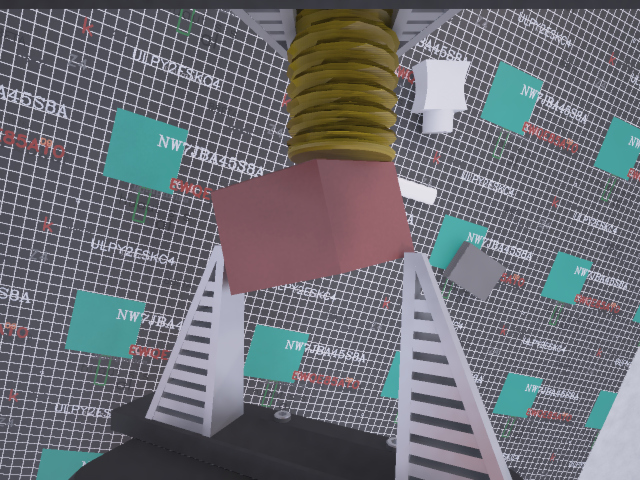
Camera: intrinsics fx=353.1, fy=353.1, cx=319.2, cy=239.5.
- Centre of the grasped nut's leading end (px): (300, 188)
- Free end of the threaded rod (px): (340, 160)
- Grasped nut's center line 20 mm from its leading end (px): (317, 272)
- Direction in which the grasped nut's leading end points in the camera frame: [-0.21, -0.98, 0.05]
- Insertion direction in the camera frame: [0.01, -1.00, -0.03]
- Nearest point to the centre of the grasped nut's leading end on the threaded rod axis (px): (340, 185)
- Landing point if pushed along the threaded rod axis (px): (300, 165)
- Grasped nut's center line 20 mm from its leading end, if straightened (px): (299, 273)

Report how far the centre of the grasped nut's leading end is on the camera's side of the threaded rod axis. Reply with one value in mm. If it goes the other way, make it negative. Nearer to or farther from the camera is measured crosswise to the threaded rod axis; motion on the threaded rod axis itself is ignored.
-6.3

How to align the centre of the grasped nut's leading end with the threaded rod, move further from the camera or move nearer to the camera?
Nearer

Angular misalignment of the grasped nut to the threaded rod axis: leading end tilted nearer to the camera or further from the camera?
Further

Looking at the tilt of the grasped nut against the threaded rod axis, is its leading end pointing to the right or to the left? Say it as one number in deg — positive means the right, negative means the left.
-13

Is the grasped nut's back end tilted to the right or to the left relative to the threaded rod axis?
Right
